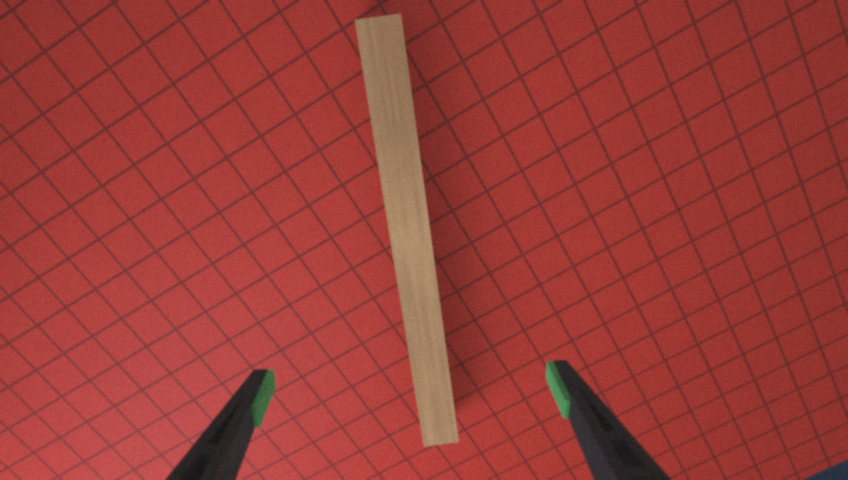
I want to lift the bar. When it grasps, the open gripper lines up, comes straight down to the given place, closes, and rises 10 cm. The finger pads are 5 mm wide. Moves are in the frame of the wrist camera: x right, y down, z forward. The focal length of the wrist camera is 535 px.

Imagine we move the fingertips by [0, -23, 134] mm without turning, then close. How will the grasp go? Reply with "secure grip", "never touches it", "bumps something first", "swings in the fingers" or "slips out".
never touches it

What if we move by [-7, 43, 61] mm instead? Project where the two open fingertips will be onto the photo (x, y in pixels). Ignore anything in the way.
[304, 456] and [488, 449]

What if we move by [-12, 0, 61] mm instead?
[290, 333] and [474, 328]
